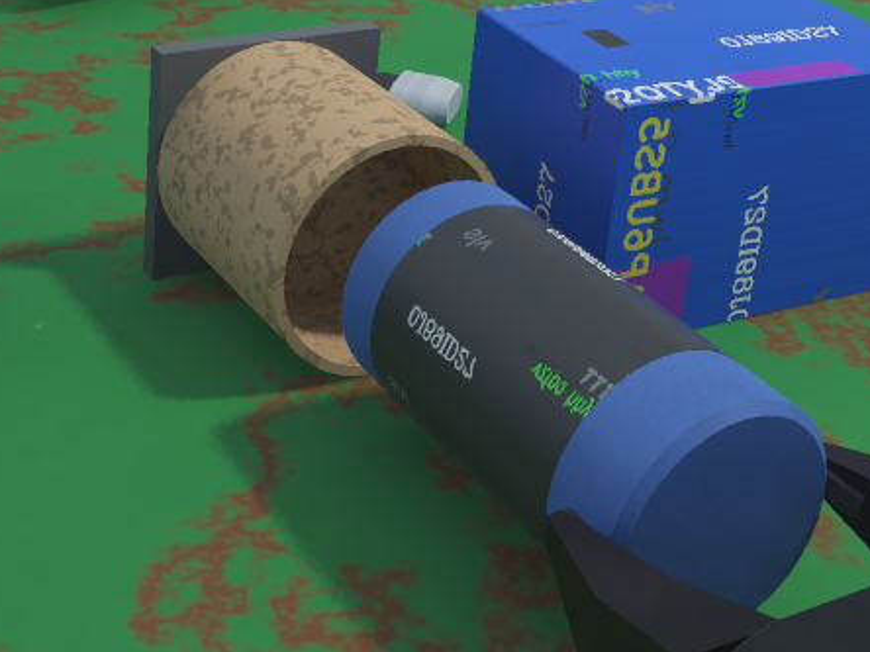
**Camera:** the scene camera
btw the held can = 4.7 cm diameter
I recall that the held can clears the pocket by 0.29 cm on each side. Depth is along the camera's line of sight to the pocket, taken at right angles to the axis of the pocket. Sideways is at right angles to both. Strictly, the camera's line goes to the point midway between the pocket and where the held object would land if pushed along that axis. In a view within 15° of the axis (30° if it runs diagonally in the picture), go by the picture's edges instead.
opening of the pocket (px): (392, 257)
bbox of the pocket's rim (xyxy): [284, 145, 493, 365]
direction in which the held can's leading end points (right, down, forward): [-0.53, -0.34, 0.78]
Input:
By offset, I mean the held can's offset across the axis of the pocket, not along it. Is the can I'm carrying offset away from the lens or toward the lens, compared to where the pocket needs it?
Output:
It's offset toward the lens.
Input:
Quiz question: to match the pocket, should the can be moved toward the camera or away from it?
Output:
Away from it
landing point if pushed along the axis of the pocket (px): (394, 245)
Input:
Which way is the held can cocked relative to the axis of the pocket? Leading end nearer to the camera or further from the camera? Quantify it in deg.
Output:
1.4° further
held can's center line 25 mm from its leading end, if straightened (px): (503, 336)
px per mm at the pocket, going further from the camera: 3.4
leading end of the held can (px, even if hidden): (436, 280)
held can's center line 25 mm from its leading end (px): (500, 335)
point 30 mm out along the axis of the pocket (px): (467, 320)
